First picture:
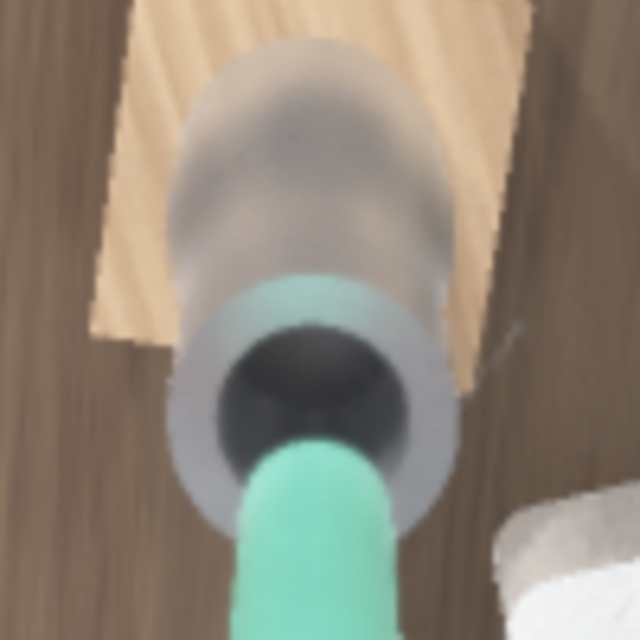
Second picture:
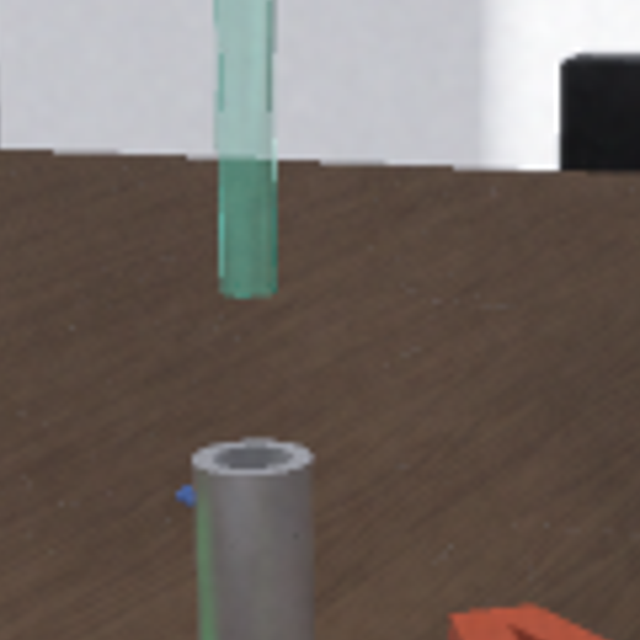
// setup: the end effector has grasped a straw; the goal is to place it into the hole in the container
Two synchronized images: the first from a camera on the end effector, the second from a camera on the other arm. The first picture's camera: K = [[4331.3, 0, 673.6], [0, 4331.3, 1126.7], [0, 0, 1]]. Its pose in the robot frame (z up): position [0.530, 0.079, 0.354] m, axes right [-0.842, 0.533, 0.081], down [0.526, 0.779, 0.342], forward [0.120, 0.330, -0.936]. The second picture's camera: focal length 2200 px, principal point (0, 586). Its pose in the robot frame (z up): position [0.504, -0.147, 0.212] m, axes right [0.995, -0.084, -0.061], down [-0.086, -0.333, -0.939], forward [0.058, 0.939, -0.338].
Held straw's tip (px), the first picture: (316, 515)
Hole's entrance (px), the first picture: (313, 421)
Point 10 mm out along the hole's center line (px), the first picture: (313, 460)
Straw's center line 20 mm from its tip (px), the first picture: (314, 614)
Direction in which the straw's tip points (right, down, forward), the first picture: [-0.07, -0.34, 0.94]
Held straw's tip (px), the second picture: (249, 291)
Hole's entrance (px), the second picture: (252, 457)
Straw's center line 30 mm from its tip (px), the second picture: (244, 39)
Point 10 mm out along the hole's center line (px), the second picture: (250, 380)
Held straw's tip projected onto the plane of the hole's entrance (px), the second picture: (252, 456)
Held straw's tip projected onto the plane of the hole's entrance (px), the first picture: (314, 429)
